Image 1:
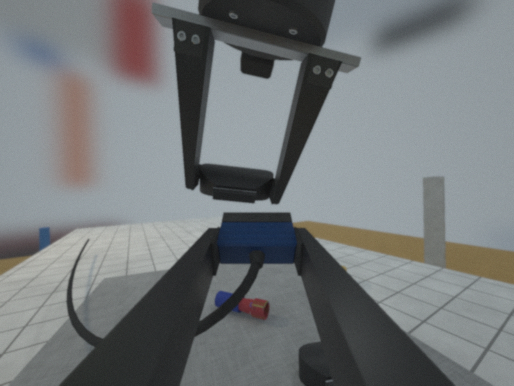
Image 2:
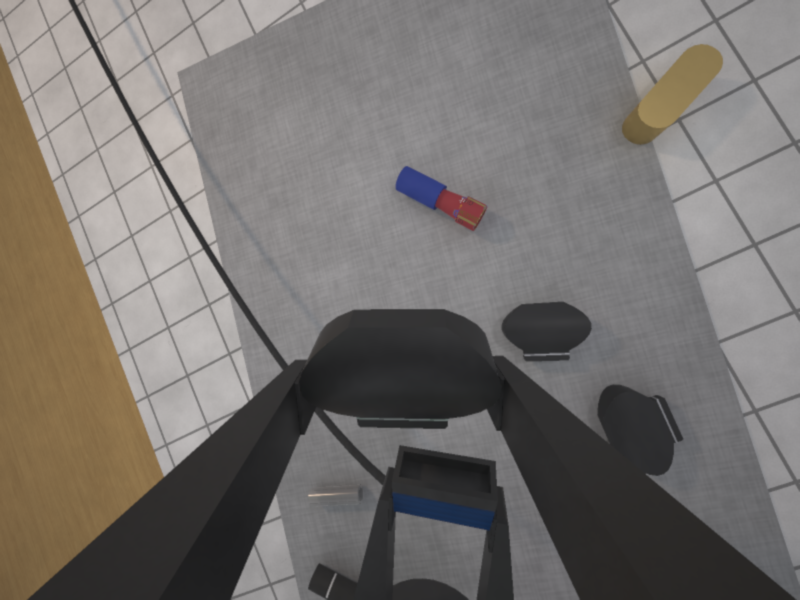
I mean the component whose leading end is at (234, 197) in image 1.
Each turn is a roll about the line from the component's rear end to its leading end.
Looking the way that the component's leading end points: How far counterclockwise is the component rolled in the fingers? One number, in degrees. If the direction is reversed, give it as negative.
-4

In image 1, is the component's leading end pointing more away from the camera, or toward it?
Toward

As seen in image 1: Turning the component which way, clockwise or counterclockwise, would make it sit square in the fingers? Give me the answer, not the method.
Clockwise

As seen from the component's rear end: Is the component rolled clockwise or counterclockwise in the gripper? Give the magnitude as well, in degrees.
4° clockwise
